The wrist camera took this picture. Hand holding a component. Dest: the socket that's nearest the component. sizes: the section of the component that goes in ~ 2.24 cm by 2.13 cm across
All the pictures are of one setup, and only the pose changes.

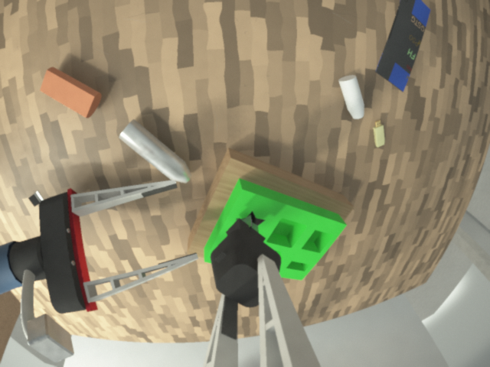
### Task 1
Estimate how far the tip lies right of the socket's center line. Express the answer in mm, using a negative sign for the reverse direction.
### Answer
-4.3
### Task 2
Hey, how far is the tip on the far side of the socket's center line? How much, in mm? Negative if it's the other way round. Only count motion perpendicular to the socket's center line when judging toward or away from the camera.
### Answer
-4.3
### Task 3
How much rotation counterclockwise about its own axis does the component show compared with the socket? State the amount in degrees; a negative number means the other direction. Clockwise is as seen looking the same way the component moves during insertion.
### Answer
-16
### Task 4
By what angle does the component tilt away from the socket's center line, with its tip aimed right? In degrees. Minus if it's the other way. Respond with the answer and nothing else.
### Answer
5
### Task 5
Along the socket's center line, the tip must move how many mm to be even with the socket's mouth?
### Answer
5.1 mm

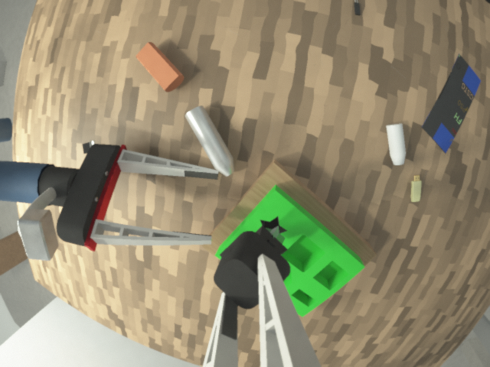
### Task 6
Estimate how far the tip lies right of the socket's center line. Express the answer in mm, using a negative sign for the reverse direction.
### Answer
2.2
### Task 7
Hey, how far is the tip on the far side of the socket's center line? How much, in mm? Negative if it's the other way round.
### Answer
1.8
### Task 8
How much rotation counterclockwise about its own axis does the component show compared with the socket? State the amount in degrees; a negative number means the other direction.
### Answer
-1
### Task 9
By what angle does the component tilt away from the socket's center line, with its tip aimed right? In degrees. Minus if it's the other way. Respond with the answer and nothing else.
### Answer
11
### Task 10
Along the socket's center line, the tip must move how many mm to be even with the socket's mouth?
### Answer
10.0 mm
